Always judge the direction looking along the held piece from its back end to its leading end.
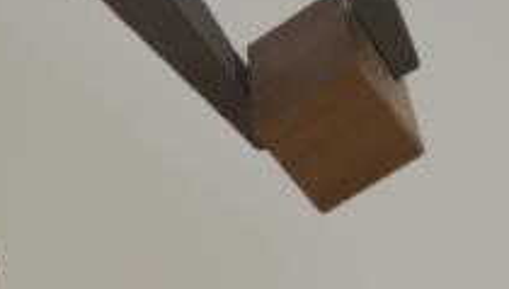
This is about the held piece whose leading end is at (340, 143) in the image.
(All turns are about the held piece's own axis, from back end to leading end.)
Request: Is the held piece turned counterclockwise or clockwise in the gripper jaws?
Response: clockwise
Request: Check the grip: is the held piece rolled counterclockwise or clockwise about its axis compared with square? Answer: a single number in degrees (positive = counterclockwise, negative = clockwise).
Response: -5
